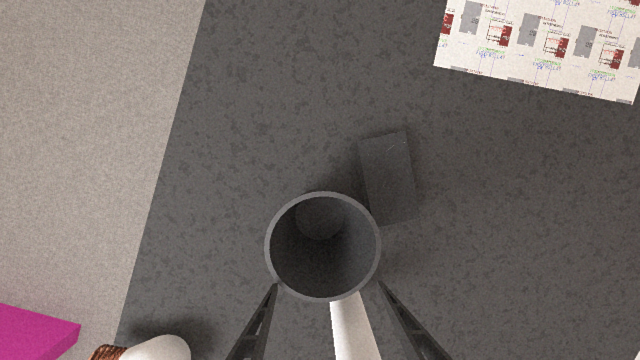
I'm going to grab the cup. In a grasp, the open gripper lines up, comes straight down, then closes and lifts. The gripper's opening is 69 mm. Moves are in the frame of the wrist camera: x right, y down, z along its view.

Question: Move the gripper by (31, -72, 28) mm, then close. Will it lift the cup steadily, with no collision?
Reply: No

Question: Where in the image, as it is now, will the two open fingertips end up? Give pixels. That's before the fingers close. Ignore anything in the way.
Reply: (322, 181) and (406, 180)
